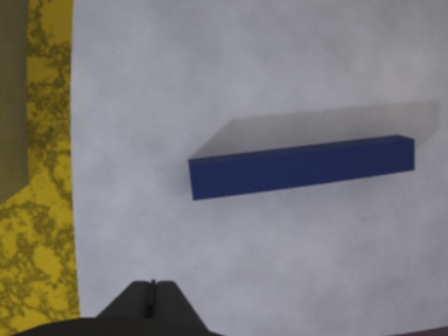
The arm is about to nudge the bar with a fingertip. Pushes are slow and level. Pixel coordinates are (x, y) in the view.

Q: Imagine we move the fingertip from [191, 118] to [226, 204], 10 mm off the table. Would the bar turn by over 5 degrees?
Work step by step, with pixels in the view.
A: In the view, it goes mostly down.
The center of mass is at [307, 164].
The push's line passes left of the center of mass.
Pushing down, left of the center of mass, turns it counterclockwise.
Answer: Yes
